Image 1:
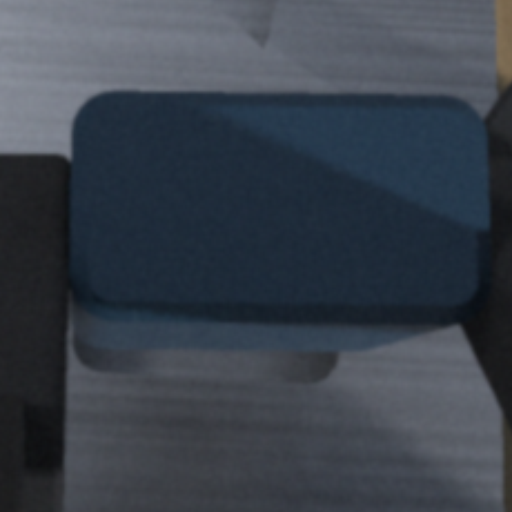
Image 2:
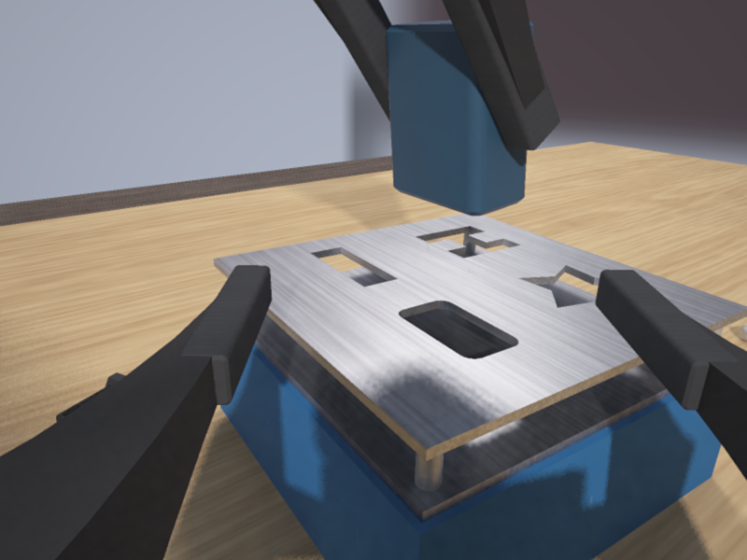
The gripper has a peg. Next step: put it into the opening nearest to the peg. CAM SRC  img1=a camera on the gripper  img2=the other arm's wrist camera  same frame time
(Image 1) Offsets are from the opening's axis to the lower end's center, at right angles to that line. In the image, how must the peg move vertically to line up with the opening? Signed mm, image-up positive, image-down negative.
+2.3 mm
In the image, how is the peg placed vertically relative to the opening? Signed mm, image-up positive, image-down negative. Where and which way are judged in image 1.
-2.3 mm
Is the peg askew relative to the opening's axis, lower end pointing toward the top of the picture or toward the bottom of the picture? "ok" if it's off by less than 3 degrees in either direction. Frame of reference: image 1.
Up
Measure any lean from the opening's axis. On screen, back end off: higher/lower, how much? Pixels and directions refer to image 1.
Lower, 6°
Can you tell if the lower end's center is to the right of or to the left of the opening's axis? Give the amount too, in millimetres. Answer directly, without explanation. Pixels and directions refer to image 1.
Left, 0.8 mm
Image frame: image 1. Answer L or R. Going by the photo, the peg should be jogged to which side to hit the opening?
R
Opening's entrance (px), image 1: (207,302)
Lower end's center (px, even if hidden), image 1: (229,262)
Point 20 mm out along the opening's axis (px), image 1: (224,263)
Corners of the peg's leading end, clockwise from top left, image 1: (85,187), (372,191), (374,338), (83,335)
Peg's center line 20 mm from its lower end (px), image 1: (256,232)
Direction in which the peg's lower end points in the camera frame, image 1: [-0.01, 0.16, 0.99]
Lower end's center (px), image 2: (455,196)
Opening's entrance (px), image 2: (455,326)
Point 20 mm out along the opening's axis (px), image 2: (462,246)
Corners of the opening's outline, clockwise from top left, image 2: (392,312), (443,298), (525,342), (470,362)
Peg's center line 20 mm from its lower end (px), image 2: (455,99)
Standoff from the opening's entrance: 31.6 mm
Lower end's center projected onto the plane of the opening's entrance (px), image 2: (446,328)
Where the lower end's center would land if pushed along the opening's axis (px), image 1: (200,323)
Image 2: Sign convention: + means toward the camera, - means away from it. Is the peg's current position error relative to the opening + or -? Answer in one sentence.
The error is +.
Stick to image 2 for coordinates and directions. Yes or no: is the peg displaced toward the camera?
Yes
